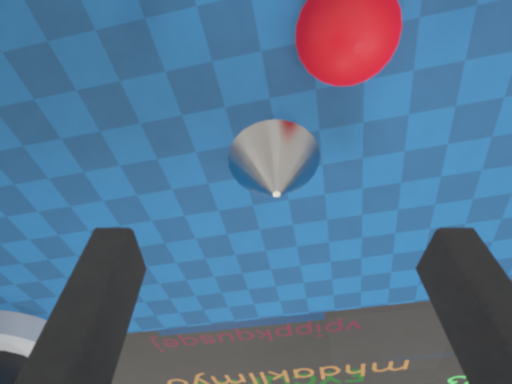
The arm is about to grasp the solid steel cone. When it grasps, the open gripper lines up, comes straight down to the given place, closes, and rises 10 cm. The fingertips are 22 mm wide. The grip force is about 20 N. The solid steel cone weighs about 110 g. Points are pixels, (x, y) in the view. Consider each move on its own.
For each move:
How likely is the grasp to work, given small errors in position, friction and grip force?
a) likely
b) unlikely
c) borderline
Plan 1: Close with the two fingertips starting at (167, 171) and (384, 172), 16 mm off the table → b
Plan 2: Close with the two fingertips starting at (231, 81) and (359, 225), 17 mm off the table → b
